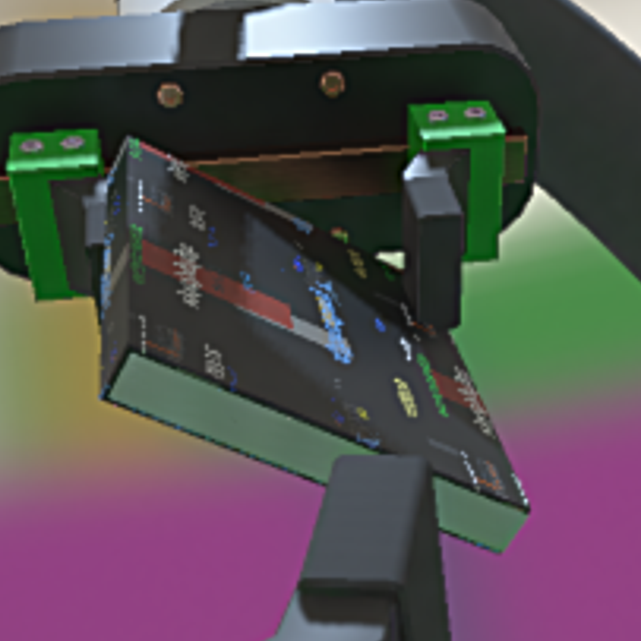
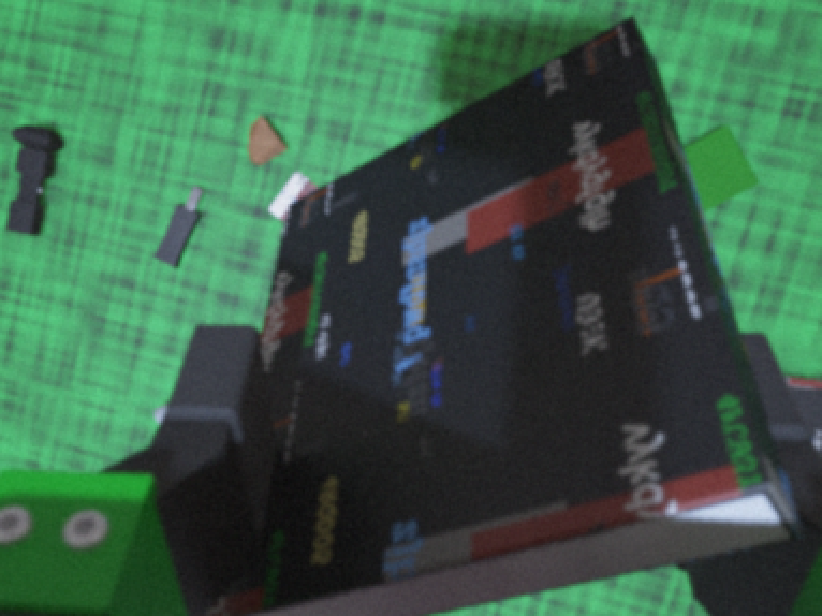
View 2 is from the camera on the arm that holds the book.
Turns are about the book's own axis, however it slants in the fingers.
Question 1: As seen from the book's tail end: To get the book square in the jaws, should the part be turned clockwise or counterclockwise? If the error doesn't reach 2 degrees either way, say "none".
Clockwise
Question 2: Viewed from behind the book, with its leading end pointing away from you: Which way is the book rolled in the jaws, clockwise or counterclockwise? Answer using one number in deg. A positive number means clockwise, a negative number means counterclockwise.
-32
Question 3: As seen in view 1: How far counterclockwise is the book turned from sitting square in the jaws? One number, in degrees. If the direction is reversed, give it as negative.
-32
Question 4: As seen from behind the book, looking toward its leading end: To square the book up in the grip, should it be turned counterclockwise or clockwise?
Clockwise
